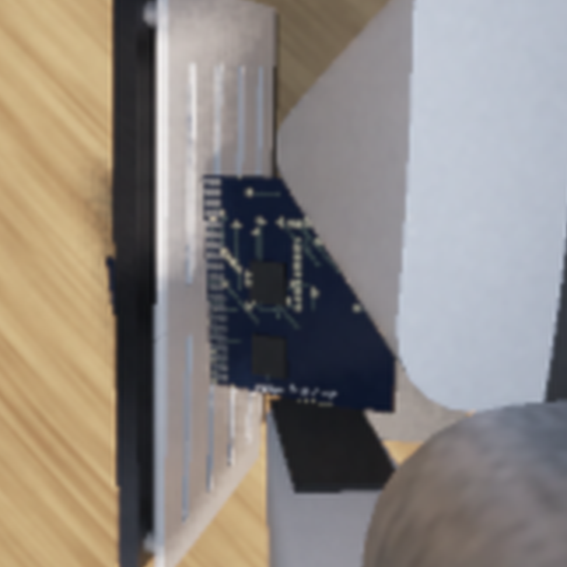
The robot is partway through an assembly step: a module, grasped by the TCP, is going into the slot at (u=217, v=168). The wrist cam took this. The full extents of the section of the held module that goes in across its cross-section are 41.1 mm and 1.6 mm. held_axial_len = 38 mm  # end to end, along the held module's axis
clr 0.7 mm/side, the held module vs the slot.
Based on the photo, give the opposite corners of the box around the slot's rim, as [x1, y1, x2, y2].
[212, 65, 221, 270]
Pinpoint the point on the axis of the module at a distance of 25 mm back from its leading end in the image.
(330, 295)
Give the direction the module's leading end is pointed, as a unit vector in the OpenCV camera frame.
[-0.83, -0.08, 0.55]
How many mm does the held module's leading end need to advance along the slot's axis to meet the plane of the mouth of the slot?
5.2 mm
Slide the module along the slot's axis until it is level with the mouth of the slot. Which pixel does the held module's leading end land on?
(183, 279)
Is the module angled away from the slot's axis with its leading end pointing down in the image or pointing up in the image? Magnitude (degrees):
Down, 1°
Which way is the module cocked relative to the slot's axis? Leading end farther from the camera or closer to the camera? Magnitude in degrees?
Farther, 10°
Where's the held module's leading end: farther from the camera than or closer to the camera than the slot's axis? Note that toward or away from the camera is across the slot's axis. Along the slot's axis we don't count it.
Closer
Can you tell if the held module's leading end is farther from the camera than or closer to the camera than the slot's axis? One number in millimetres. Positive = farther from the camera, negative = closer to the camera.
-13.2
